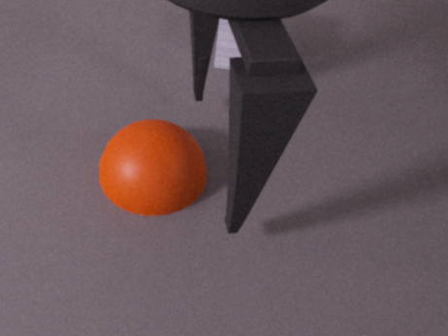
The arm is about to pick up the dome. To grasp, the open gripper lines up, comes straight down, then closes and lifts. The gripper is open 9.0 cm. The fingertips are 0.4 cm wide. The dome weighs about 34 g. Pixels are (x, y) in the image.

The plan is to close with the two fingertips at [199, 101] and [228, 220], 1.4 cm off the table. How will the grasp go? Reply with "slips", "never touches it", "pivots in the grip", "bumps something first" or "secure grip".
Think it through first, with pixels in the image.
Way in: clear.
Between the pads: nothing. They close 0.4 cm to the side of it.
Answer: never touches it
